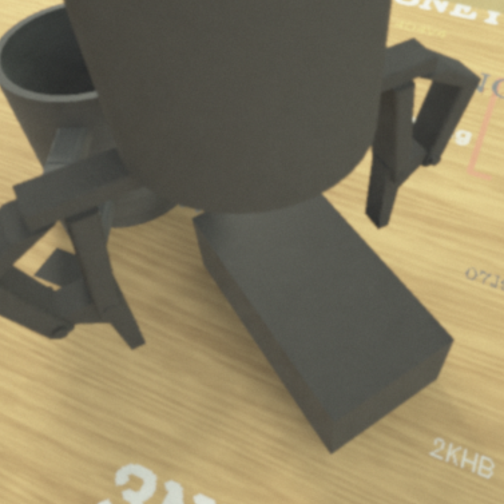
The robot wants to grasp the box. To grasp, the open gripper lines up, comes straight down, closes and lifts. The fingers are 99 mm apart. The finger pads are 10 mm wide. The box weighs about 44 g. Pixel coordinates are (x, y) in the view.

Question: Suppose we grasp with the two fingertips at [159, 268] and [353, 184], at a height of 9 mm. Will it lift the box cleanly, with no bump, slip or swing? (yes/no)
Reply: yes
